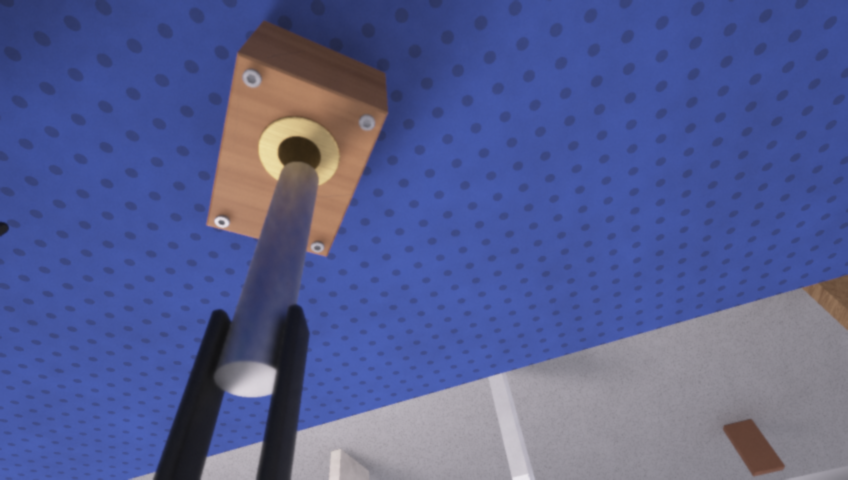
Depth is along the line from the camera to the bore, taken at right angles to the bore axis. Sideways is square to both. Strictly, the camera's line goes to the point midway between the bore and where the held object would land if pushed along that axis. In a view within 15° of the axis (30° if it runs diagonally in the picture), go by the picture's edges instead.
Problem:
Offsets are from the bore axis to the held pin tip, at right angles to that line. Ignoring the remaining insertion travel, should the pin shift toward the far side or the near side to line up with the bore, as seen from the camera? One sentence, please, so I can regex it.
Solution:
It should shift toward the near side.

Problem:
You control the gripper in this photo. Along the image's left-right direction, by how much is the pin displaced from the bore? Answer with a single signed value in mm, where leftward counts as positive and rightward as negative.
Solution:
-2.0 mm
